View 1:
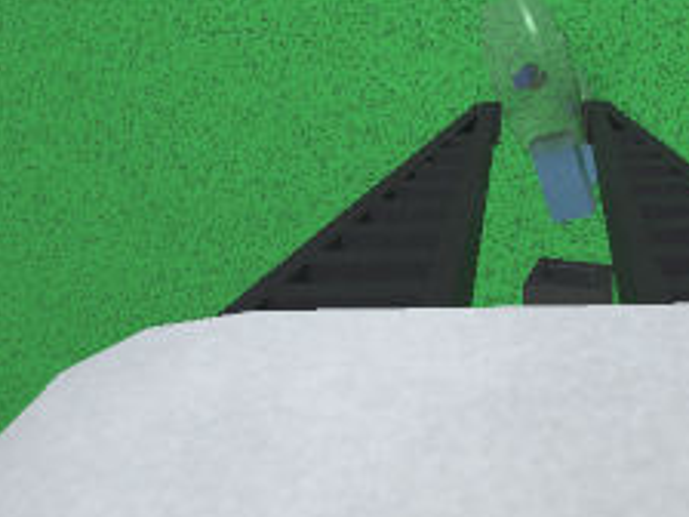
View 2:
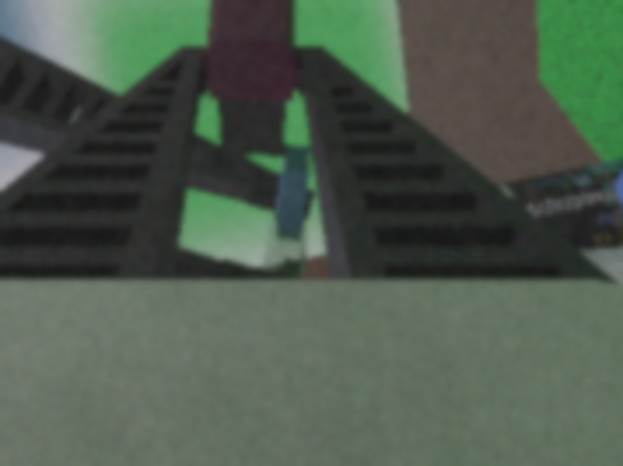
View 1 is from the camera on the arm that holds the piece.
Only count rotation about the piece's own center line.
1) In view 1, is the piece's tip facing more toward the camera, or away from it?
away

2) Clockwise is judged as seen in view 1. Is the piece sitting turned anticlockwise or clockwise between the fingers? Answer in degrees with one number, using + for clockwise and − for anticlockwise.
13
